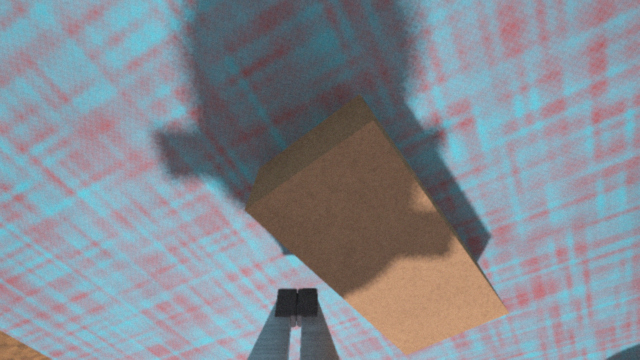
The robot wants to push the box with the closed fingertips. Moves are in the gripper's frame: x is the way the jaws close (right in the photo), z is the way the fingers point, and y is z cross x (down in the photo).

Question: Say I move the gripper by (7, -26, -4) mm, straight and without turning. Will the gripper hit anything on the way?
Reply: Yes.

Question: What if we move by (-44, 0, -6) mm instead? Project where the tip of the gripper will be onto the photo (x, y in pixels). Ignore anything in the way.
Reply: (200, 306)

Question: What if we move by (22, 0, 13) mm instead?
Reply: (341, 272)

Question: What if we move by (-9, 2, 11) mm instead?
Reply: (282, 277)
